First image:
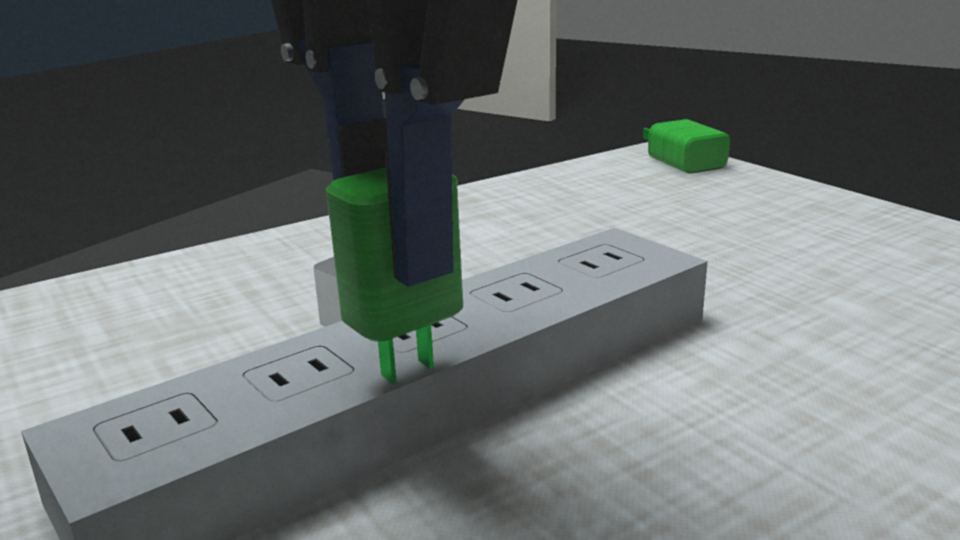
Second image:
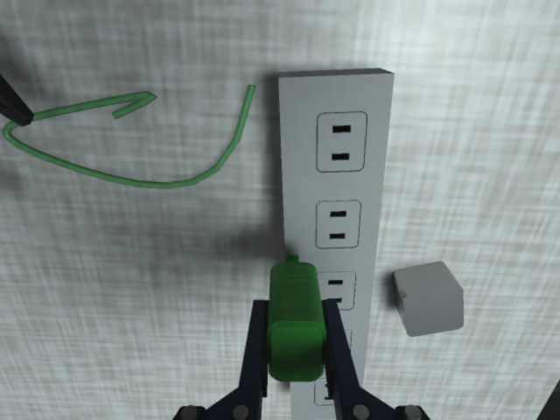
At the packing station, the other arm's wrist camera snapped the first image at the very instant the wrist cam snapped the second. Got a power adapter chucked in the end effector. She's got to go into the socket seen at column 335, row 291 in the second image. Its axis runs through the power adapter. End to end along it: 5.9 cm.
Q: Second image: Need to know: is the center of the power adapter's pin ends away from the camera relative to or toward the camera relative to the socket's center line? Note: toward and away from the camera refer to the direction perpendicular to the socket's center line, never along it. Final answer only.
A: toward
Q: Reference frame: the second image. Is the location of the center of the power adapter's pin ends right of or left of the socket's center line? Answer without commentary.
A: left
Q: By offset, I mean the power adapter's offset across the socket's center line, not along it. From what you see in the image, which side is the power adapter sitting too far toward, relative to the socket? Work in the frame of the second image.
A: The left
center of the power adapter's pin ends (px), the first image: [407, 372]
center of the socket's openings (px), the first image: [416, 328]
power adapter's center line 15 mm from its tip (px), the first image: [403, 326]
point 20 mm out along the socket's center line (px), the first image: [413, 271]
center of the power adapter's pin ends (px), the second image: [292, 266]
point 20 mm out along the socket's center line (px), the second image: [340, 317]
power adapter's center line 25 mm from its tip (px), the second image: [293, 297]
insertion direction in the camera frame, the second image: [0.00, -0.45, 0.89]
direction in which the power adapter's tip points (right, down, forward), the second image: [0.00, -0.44, 0.90]
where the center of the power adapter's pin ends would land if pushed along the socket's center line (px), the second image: [292, 264]
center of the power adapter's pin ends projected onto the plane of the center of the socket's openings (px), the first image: [408, 376]
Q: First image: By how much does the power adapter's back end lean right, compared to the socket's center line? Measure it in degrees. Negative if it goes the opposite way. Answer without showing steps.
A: -1
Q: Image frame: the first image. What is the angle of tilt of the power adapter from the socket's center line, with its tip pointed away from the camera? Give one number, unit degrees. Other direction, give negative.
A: 0
